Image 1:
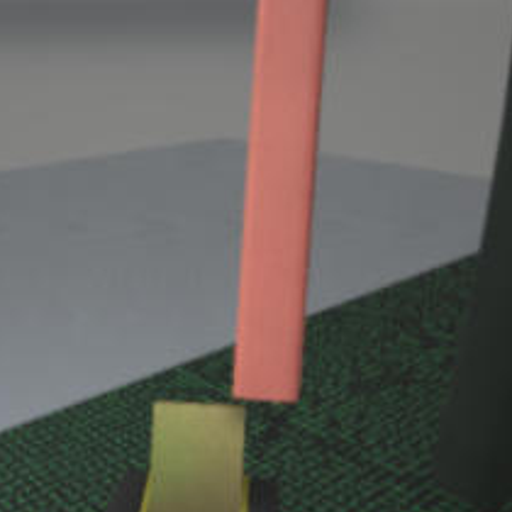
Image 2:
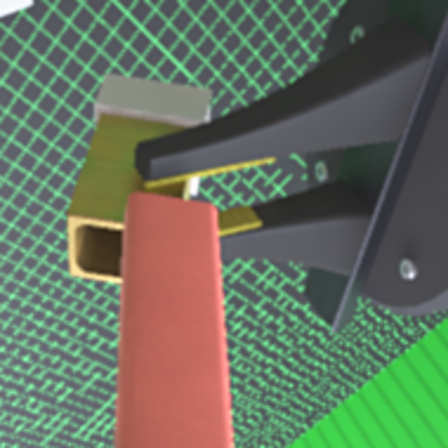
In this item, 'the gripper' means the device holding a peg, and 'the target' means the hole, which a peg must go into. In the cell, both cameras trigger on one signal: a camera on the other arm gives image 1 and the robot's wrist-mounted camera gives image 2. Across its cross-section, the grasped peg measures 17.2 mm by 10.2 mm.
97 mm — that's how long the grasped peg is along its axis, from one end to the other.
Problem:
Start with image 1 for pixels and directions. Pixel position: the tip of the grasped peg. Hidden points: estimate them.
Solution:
(267, 393)

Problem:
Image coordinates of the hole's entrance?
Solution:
(203, 403)

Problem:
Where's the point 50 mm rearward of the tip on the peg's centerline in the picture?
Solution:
(288, 91)

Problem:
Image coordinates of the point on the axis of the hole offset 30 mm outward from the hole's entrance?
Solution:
(210, 243)

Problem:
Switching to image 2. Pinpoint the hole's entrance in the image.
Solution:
(120, 254)

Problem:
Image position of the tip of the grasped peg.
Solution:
(169, 221)

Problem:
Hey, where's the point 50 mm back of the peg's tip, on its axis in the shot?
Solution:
(171, 419)

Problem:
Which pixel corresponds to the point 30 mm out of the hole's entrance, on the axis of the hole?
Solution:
(92, 358)

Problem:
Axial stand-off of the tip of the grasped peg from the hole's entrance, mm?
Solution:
2.2 mm

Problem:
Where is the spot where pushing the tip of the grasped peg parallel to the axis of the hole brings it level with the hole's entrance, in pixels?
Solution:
(170, 214)

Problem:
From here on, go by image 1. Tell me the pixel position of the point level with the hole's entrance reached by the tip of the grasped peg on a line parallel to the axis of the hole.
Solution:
(267, 406)

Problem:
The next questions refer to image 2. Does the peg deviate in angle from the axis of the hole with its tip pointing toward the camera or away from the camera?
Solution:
Away

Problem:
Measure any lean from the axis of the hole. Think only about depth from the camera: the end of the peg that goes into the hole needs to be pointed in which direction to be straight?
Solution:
Toward the camera

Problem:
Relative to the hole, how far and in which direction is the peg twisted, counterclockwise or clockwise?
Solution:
It's twisted 5.7° clockwise.

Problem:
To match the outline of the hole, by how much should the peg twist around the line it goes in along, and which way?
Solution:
Anticlockwise, 5.7°.

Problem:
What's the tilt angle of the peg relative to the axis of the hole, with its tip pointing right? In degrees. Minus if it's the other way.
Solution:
-8.0

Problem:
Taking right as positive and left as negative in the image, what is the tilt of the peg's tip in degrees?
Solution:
-8.0°

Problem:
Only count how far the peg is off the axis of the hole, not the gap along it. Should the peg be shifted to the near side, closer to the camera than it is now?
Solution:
No

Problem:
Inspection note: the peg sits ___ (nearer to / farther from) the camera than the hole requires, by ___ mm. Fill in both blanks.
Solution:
Nearer to, 12.8 mm

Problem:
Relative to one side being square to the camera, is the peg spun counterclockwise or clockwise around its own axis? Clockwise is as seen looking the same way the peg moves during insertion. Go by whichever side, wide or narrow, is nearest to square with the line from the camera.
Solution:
Clockwise
